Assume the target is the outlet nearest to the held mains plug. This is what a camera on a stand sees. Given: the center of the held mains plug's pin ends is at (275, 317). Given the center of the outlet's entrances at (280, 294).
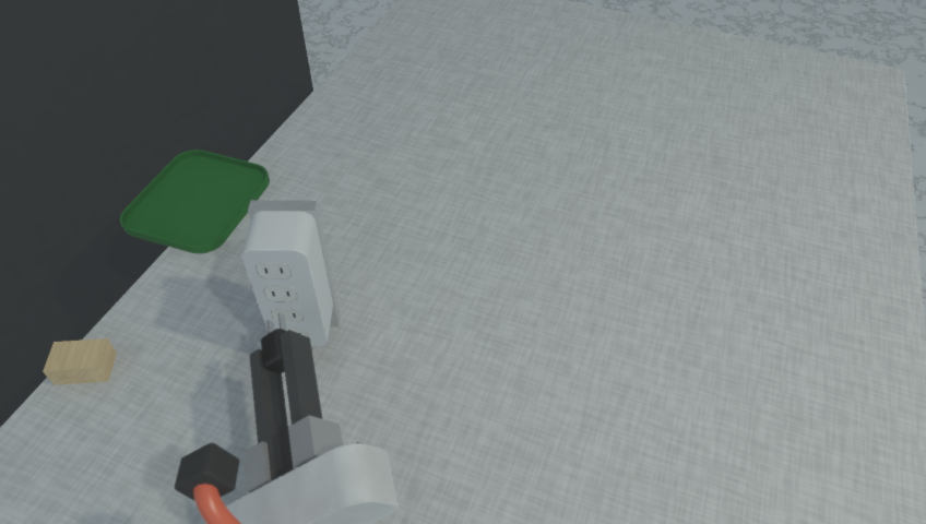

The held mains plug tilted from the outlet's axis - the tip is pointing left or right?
left
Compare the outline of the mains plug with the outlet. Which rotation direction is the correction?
Clockwise
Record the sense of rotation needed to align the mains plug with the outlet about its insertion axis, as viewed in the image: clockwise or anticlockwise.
clockwise
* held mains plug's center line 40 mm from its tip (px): (280, 358)
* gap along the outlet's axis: 25.2 mm
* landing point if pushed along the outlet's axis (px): (280, 293)
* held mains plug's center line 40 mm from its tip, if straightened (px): (266, 357)
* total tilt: 16°
